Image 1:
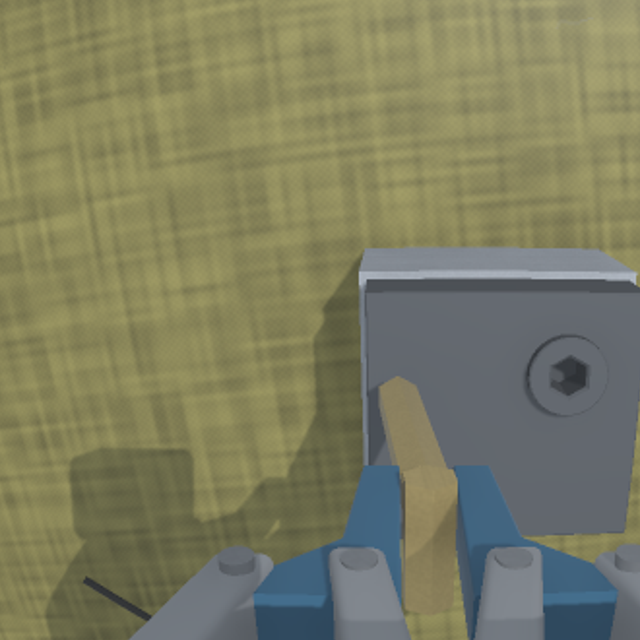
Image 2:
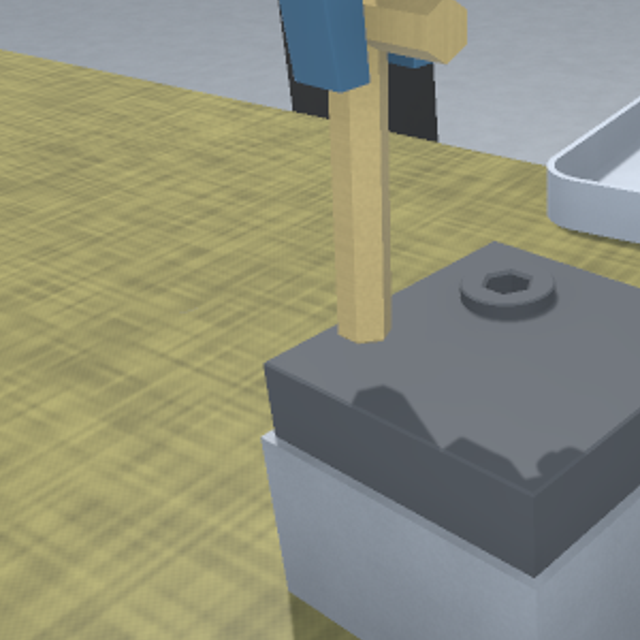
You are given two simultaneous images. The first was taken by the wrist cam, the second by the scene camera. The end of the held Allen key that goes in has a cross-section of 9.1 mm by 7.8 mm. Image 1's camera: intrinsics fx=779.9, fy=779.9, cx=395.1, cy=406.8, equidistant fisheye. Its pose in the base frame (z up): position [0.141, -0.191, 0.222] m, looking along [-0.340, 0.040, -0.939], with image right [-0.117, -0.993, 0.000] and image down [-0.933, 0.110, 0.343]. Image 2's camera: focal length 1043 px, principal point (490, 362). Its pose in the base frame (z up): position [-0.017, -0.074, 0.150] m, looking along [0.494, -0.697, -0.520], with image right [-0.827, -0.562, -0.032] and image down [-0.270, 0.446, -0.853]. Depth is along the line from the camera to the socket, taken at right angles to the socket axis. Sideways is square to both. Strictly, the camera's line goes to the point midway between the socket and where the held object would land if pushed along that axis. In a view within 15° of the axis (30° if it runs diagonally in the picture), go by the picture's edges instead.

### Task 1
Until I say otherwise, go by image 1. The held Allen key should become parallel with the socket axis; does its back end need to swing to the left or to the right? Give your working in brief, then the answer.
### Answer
Leading end at (397, 395)
50 mm back along its center line: (428, 500)
If it were straight, that would be at (397, 501)
The difference has a component of 28.5 px to the right
At about 6.42 px/mm, that's 28.5 / 6.42 = 4.4 mm
Its back end leans asin(4.4 / 50) = 5° that way, so its leading end points to the left
Final answer: left
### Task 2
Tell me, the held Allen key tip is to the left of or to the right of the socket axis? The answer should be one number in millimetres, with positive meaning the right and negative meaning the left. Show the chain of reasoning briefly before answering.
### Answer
Leading end at (397, 395), socket at (569, 377)
Gap along the axis ≈ 6.5 mm
Pushed straight in, it lands at (397, 385)
Its miss has a component of 166.1 px to the left
Scale that way ≈ 4.49 px/mm
Offset = 166.1 / 4.49 = 37.0 mm
Final answer: -37.0
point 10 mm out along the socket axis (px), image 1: (579, 392)
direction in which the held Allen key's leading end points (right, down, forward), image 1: [-0.09, -0.34, 0.94]
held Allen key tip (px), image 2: (365, 334)
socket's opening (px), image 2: (507, 281)
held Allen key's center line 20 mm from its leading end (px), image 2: (362, 219)
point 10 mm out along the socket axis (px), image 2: (506, 234)
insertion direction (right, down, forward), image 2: [0.03, 0.85, 0.52]
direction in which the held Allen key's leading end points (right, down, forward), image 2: [-0.03, 0.89, 0.46]
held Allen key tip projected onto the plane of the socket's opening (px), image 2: (368, 367)
